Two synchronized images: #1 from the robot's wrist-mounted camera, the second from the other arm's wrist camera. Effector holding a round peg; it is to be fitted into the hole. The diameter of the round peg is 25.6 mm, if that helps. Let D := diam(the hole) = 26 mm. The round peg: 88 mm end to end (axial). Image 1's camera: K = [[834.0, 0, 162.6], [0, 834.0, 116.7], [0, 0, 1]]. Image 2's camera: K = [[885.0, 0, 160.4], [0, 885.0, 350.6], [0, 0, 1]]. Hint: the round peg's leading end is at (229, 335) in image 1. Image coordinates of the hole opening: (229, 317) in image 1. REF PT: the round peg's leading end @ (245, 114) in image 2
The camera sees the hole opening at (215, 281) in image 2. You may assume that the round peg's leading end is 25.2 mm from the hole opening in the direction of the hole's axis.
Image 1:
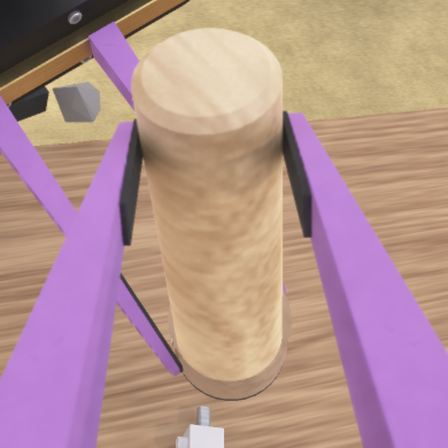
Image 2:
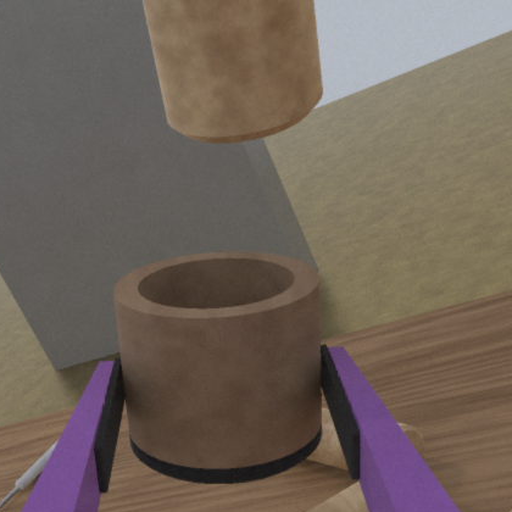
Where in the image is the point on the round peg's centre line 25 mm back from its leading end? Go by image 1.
(224, 278)
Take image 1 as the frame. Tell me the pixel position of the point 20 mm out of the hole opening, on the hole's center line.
(229, 295)
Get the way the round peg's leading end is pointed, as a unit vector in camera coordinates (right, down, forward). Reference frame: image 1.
[0.10, 0.69, 0.72]
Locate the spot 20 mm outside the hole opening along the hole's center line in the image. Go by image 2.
(207, 160)
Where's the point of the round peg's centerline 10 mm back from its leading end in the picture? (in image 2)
(236, 54)
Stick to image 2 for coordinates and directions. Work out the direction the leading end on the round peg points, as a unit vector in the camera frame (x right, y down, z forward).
[0.20, 0.80, 0.57]
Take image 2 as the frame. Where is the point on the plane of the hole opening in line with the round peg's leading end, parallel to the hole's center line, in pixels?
(252, 262)
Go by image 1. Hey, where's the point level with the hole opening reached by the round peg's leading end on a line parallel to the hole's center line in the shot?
(229, 359)
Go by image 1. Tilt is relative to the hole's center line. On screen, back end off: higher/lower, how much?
Higher, 14°
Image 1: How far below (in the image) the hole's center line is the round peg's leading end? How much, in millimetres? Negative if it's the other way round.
11.4
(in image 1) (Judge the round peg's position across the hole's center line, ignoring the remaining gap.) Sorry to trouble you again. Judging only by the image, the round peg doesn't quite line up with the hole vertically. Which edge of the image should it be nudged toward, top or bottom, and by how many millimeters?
Top, 11.4 mm
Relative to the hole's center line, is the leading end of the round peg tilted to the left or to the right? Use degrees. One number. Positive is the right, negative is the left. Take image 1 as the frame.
2
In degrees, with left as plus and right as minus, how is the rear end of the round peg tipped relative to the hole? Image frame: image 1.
+2°
